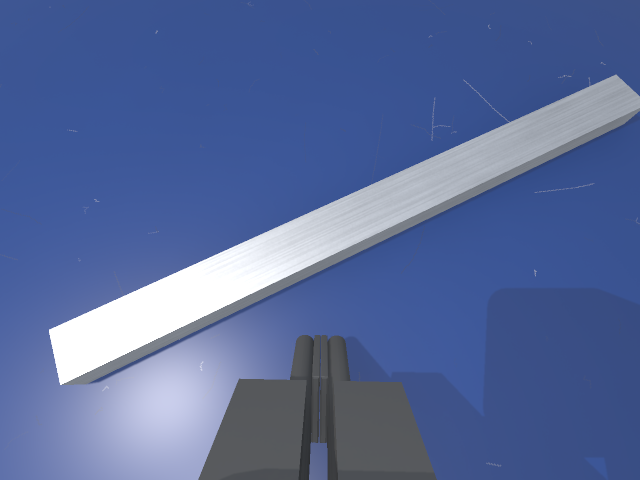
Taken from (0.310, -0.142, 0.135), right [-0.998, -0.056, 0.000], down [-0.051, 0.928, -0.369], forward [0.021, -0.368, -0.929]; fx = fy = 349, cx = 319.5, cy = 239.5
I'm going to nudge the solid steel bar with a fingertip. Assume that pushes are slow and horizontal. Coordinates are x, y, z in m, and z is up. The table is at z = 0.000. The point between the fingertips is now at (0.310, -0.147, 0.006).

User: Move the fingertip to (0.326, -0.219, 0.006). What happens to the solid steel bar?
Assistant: It slides, and turns clockwise by about 20° (seen from above).

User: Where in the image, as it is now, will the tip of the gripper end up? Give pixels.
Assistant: (292, 181)

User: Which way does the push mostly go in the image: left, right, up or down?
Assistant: up

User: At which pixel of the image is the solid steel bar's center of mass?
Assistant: (384, 209)

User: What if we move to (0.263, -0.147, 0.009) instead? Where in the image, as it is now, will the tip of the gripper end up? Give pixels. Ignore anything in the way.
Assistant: (459, 370)

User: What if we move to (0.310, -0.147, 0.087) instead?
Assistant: (320, 336)
